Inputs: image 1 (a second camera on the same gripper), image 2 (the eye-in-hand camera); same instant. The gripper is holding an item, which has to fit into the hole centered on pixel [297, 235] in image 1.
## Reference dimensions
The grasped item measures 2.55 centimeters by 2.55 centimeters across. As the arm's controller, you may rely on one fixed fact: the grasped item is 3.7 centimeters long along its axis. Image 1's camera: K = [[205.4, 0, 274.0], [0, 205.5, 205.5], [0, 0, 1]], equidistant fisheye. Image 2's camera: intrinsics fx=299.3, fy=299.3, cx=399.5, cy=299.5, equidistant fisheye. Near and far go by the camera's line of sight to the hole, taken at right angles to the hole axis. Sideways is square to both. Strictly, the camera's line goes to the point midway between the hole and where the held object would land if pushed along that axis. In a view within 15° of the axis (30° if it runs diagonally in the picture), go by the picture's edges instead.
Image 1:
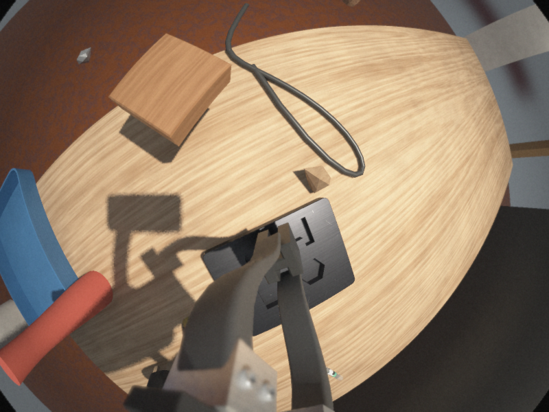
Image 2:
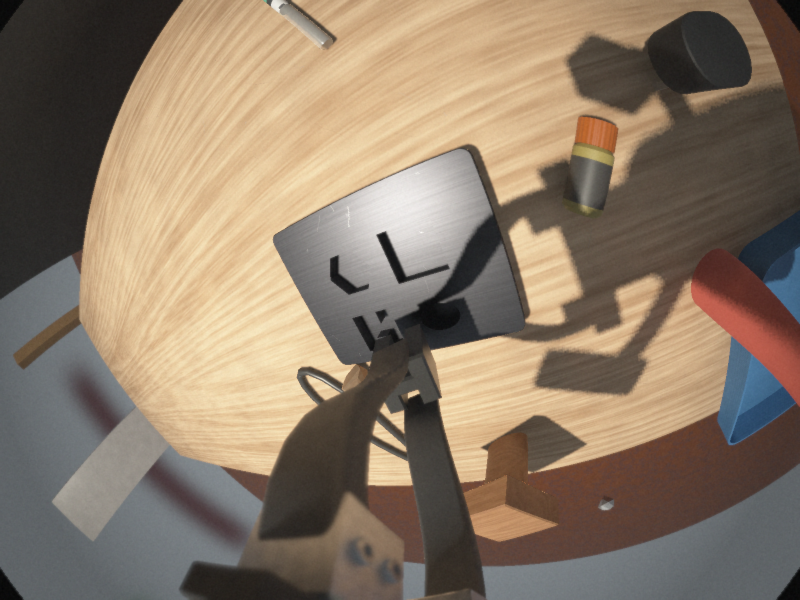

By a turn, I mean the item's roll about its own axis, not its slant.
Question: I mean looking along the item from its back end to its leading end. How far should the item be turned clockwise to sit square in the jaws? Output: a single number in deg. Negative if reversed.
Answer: -6
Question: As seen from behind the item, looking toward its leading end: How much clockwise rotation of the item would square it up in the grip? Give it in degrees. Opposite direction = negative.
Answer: -6
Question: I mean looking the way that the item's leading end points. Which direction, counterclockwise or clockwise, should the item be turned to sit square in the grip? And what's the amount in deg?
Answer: 6° counterclockwise
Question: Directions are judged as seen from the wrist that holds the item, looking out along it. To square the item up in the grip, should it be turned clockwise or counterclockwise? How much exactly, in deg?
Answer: 6° counterclockwise
